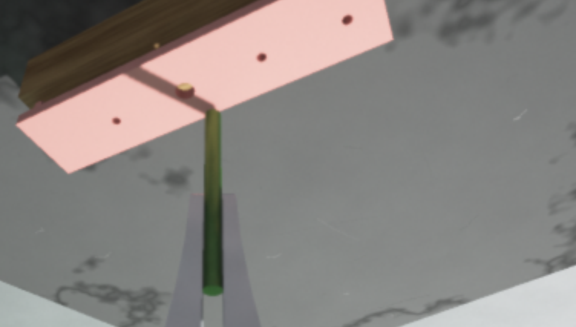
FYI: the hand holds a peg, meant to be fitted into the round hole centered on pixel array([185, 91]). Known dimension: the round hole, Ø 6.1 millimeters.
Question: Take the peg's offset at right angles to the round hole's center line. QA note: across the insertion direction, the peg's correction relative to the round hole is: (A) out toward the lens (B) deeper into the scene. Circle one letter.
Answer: A

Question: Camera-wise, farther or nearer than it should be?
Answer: Farther

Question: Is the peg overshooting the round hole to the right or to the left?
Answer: right

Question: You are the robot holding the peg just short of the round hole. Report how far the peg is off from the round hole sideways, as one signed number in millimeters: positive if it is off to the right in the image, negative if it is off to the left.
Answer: +8 mm

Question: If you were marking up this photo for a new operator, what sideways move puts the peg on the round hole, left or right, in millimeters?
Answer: Left, 8 mm

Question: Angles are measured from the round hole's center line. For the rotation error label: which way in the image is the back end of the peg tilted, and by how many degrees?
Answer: Left, 2°
